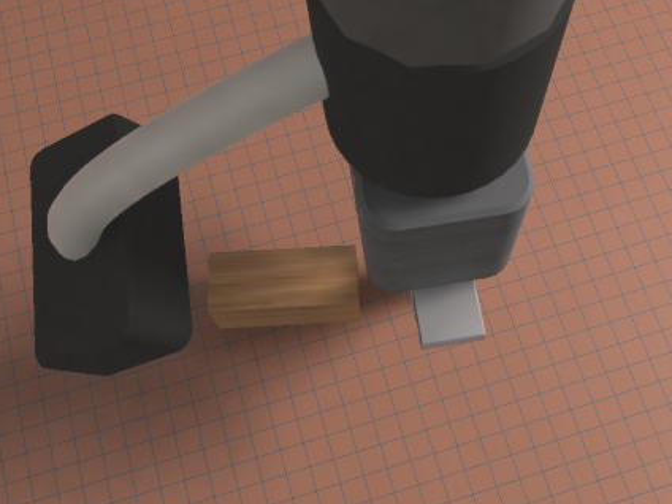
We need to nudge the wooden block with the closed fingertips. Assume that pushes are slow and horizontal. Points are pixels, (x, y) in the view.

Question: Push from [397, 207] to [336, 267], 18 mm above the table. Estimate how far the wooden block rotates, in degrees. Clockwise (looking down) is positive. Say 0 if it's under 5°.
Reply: 27
